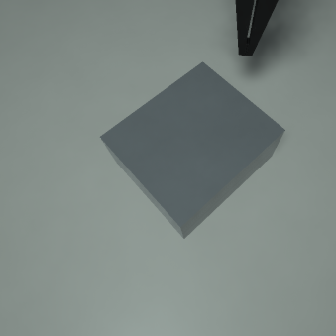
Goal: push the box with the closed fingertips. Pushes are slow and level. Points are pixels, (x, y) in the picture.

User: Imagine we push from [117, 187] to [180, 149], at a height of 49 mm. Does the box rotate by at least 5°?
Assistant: No
